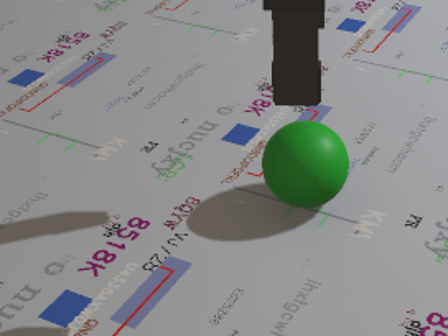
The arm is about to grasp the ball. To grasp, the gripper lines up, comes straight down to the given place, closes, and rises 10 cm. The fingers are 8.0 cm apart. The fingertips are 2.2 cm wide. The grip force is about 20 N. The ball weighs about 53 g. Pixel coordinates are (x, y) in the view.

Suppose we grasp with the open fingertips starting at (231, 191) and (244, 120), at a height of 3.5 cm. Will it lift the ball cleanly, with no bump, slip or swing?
No.
